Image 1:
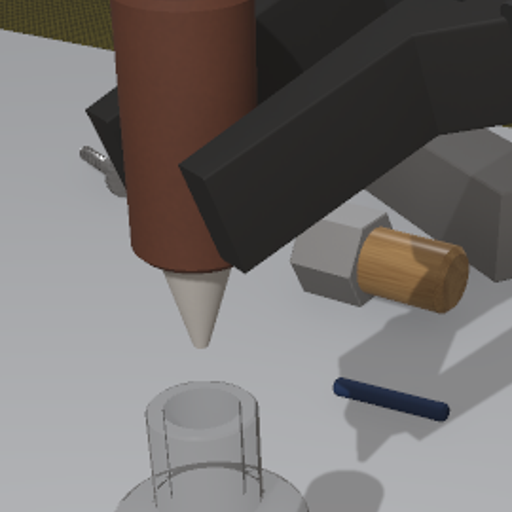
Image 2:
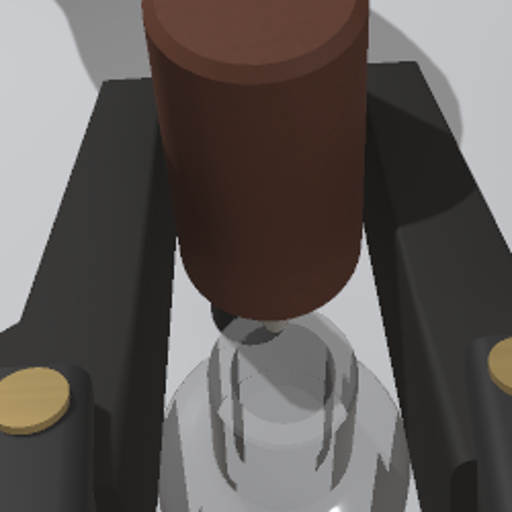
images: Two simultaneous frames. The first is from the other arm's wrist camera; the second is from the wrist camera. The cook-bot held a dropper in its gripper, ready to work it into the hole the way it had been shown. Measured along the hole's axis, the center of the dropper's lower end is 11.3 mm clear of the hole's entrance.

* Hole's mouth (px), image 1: [201, 408]
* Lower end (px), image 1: [201, 344]
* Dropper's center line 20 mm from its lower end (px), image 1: [194, 219]
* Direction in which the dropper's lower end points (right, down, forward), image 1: [-0.01, 0.80, 0.60]
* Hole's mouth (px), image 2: [282, 371]
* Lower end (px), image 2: [275, 322]
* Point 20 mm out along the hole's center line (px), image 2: [283, 276]
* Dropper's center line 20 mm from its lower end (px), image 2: [269, 216]
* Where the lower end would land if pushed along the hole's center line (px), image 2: [275, 373]
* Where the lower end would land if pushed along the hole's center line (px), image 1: [206, 409]
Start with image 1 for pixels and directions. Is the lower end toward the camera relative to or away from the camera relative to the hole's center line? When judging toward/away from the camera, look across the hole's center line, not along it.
Toward
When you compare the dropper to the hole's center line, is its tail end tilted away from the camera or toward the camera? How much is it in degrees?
Toward, 1°
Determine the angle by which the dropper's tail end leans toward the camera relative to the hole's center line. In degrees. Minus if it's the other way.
1
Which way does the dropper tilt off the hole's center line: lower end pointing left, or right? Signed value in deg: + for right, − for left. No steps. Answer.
-1
